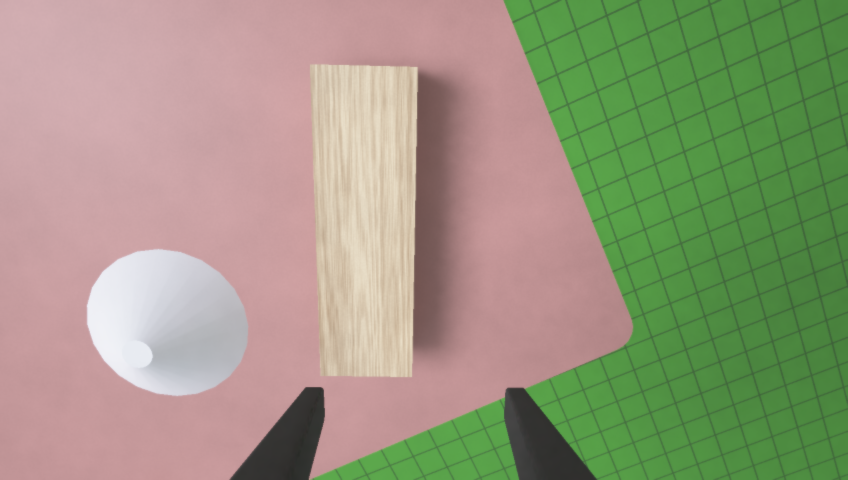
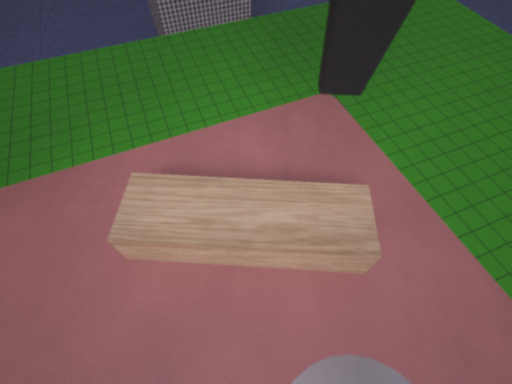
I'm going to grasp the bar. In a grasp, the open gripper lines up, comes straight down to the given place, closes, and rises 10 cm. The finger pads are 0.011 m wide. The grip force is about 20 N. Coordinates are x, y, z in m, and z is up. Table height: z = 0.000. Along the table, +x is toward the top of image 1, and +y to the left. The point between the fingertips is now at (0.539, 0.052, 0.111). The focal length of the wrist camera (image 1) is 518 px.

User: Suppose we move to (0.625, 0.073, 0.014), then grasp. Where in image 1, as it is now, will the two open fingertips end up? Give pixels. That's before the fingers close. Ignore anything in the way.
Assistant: (303, 91) and (426, 92)

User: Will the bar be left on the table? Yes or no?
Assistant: No

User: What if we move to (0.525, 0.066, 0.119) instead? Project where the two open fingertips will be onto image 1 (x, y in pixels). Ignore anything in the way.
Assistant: (270, 461) and (455, 461)

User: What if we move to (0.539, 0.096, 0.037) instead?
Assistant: (249, 304) and (372, 304)

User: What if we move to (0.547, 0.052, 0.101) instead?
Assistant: (328, 360) and (500, 361)

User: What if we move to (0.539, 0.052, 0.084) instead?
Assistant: (338, 357) and (491, 357)

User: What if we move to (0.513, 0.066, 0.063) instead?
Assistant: (311, 389) and (445, 389)

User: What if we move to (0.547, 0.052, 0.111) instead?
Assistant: (323, 377) and (505, 378)

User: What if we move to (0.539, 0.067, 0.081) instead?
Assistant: (296, 352) and (447, 353)
